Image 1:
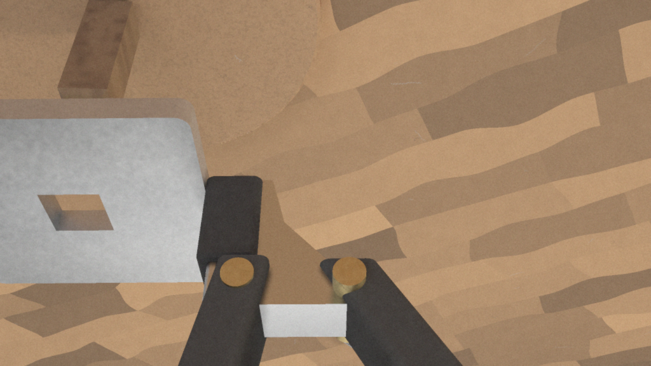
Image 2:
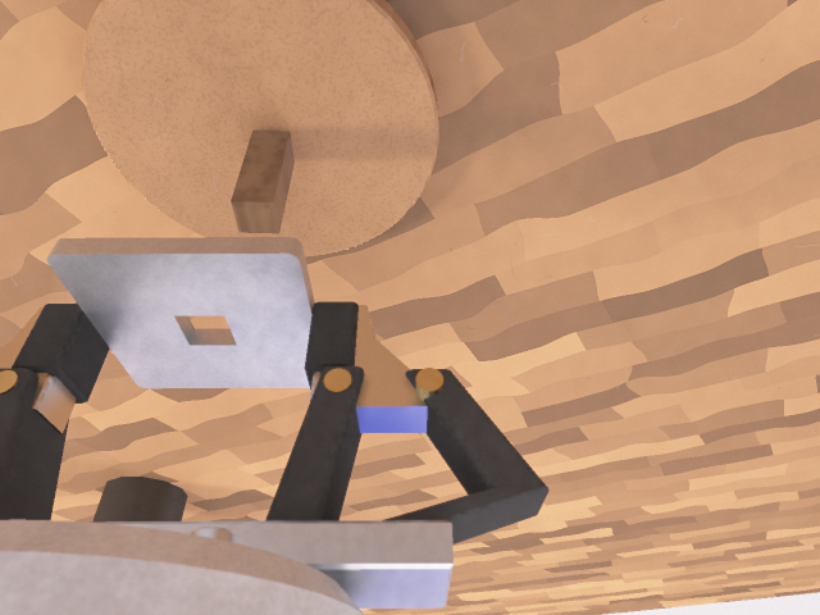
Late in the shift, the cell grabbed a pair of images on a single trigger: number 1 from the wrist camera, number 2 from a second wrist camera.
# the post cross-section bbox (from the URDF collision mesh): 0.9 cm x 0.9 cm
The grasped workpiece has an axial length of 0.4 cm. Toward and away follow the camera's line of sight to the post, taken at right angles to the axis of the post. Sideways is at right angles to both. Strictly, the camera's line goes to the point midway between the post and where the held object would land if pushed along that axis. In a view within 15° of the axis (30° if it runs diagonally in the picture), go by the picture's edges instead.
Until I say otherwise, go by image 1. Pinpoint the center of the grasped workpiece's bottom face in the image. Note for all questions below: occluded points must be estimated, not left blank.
(82, 192)
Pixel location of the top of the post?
(86, 109)
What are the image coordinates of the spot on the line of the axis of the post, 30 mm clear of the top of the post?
(45, 241)
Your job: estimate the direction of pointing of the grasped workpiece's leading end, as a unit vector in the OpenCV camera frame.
[0.00, -0.77, 0.63]
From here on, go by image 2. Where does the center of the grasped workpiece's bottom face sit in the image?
(211, 314)
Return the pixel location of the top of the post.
(255, 220)
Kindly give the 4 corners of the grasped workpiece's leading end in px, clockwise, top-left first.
(52, 236), (300, 235), (330, 372), (145, 372)
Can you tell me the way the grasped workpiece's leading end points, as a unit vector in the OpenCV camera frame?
[0.00, -0.77, 0.63]
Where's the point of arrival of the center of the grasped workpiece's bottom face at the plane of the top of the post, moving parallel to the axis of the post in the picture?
(234, 233)
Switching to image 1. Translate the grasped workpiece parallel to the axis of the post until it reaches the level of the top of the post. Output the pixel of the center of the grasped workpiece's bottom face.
(110, 93)
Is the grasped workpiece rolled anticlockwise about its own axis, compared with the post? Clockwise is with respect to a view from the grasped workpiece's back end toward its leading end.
yes
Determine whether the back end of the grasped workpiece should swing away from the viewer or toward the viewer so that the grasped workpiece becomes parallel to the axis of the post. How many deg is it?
0 degrees
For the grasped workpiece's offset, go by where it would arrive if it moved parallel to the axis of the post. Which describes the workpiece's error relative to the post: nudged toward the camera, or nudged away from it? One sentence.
It's nudged toward the camera.
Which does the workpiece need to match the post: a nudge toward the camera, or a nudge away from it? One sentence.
It needs a nudge away from the camera.
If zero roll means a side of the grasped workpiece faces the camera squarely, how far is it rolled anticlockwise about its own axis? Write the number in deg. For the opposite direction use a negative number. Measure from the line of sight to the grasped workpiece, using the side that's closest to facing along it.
25
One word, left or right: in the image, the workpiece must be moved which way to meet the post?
left
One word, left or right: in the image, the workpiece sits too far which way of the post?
right
